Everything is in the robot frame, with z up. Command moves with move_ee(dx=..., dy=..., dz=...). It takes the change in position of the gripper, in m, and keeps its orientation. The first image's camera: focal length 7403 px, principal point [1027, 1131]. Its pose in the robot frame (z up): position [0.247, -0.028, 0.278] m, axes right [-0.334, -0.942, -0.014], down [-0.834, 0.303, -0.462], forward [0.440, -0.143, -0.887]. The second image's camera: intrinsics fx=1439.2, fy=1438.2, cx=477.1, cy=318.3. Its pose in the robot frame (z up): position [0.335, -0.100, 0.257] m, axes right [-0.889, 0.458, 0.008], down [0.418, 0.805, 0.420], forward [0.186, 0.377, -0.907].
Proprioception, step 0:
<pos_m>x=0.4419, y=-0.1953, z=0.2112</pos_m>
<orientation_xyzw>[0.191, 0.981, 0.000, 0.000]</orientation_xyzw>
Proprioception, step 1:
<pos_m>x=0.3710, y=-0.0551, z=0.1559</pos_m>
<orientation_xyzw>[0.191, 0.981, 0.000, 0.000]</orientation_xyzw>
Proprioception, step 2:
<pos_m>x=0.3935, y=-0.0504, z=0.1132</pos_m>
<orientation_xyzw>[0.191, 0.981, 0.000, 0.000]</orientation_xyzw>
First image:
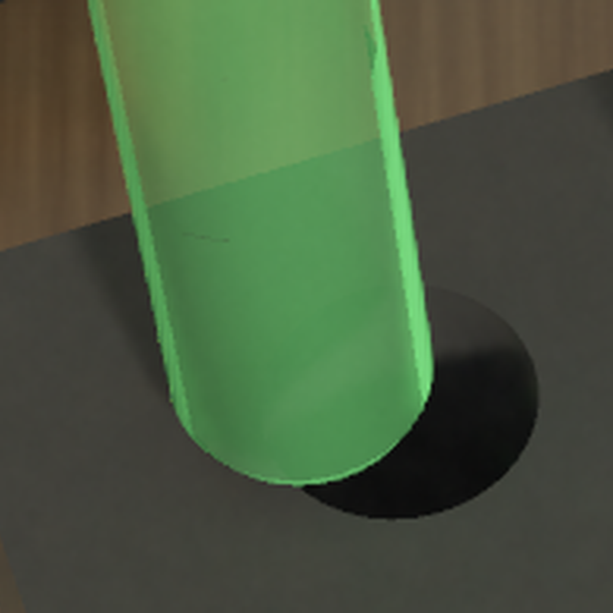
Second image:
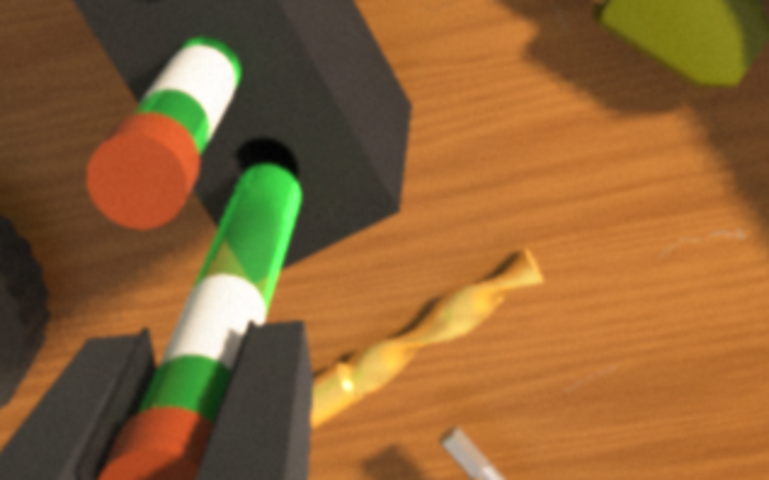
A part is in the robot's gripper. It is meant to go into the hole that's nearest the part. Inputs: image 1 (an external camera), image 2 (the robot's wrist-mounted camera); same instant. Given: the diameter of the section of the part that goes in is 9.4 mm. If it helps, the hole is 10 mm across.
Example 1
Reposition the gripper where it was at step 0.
move_ee(dx=0.0484, dy=-0.1449, dz=0.0980)

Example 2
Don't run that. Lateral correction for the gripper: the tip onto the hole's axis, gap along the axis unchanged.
move_ee(dx=-0.0011, dy=-0.0031, dz=0.0000)

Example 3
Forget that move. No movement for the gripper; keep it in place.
move_ee(dx=0.0000, dy=0.0000, dz=0.0000)
